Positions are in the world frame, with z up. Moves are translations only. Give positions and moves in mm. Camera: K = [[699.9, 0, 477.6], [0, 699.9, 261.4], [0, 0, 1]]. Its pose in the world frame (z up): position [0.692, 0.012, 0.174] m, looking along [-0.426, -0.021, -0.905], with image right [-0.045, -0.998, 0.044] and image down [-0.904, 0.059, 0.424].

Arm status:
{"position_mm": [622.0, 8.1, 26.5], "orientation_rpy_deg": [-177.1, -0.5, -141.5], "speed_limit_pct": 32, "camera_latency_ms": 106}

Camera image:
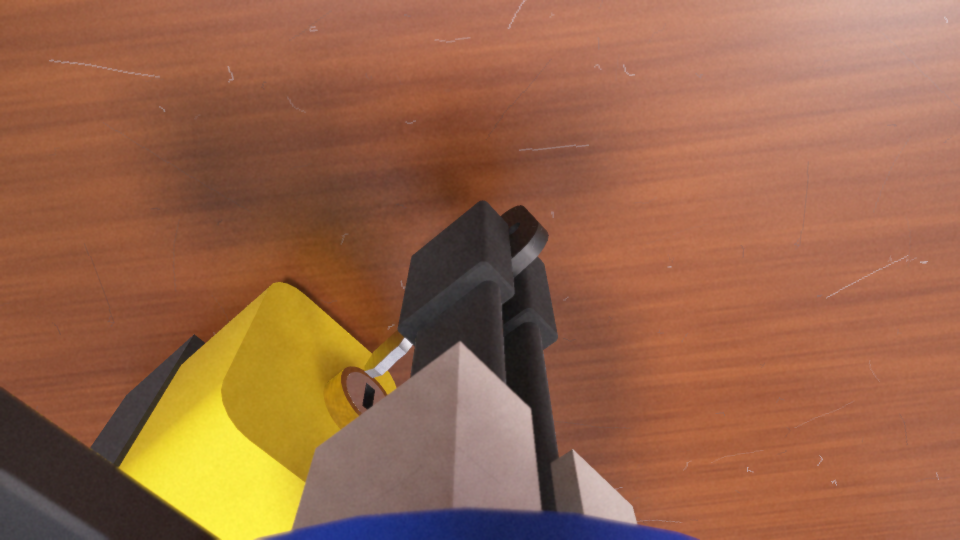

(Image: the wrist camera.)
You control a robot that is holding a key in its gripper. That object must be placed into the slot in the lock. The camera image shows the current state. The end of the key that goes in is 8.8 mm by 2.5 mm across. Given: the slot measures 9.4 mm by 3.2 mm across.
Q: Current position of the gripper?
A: [622.0, 8.1, 26.5]
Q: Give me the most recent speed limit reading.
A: 32%
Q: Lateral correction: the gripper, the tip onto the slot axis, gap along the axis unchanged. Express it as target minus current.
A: [-5.1, -4.1, -3.0]
